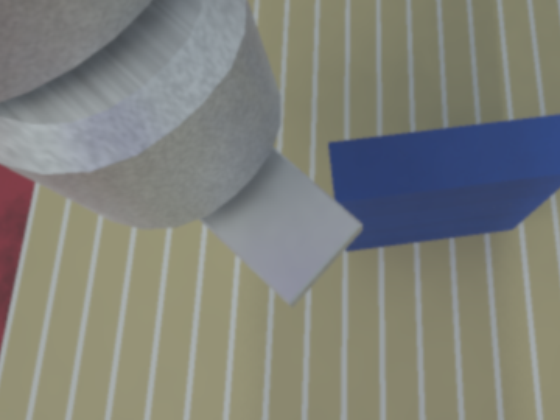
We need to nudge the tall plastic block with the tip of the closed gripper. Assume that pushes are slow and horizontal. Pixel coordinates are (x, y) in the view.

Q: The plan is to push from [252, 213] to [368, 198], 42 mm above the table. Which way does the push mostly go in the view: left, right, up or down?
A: right

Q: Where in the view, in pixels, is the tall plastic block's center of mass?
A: [436, 194]

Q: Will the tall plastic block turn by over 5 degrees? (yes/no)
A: no
